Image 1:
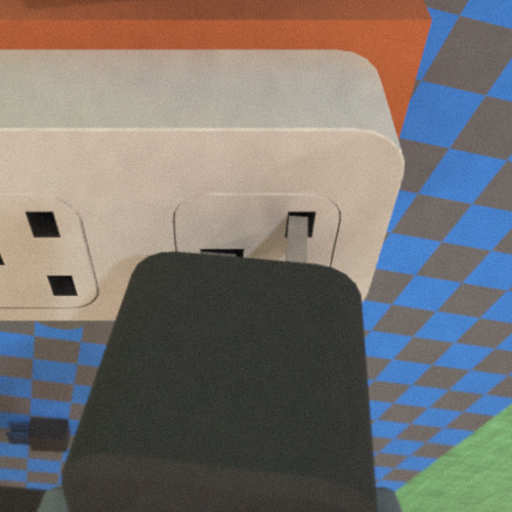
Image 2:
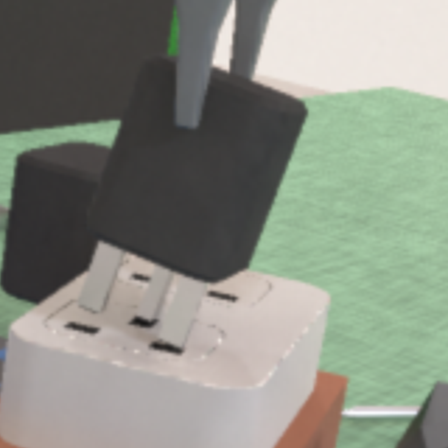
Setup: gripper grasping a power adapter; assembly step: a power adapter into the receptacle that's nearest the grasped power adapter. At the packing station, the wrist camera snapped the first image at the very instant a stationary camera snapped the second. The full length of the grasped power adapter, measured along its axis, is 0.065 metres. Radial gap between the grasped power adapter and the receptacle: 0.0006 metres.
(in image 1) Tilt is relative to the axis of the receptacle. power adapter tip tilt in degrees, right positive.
6
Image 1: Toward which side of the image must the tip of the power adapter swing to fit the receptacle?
Left
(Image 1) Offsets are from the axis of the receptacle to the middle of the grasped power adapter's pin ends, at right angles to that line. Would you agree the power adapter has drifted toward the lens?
Yes
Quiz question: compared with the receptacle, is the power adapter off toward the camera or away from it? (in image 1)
Toward it
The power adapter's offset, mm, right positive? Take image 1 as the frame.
-1 mm
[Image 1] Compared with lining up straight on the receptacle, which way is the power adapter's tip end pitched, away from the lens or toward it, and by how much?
Away from the lens, 10°
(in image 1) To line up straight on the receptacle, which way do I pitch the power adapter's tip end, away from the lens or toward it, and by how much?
Toward the lens, 10°
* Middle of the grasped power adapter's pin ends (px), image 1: (251,261)
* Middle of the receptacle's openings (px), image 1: (254,257)
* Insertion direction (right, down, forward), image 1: [0.00, -0.75, 0.66]
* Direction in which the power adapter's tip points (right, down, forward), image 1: [0.12, -0.62, 0.77]
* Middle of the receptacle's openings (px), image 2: (135,328)
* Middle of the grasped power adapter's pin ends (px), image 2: (139,321)
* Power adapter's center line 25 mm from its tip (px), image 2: (174,229)
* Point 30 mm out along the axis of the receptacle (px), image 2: (153,213)
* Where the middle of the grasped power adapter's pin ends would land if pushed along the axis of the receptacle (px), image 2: (138,328)
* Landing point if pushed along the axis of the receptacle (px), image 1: (250,255)
